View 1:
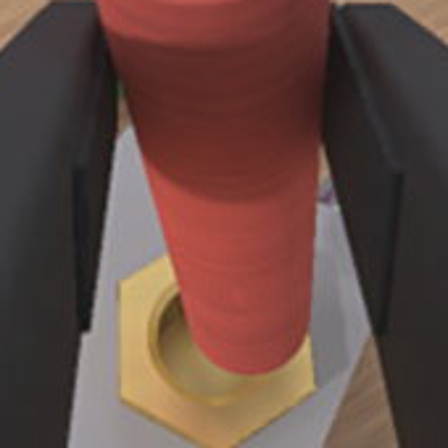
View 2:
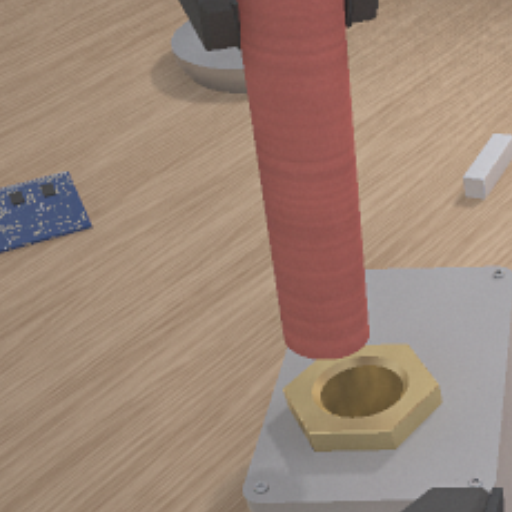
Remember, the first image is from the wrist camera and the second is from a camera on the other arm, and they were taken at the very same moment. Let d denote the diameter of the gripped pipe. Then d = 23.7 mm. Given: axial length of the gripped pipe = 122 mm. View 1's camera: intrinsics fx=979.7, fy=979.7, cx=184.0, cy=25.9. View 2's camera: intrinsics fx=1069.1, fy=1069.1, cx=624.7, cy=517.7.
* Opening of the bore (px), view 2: (360, 386)
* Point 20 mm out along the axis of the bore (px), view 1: (220, 307)
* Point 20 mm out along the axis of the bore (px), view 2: (346, 332)

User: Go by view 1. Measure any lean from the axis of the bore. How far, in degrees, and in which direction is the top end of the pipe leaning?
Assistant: 7° to the left
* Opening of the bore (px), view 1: (214, 334)
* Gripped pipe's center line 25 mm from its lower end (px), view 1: (244, 267)

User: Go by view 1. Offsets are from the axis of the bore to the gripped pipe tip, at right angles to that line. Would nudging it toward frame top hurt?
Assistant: No

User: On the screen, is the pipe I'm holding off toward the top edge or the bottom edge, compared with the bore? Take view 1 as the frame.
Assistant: bottom

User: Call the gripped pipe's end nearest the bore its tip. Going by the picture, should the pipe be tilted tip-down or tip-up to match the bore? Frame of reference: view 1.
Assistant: tip-up
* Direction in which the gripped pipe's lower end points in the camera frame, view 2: [-0.11, 0.70, 0.71]

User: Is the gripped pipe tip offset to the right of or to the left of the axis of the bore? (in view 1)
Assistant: Right

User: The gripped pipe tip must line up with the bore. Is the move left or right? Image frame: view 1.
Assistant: Left
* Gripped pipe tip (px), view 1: (249, 312)
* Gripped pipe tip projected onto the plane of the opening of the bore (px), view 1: (240, 339)
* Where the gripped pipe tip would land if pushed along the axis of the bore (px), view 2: (341, 389)
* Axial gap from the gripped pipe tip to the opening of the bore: 0.021 m
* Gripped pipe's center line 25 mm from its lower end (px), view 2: (318, 258)
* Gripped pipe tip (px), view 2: (326, 334)

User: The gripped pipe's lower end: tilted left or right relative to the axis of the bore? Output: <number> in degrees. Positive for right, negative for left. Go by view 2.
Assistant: -7
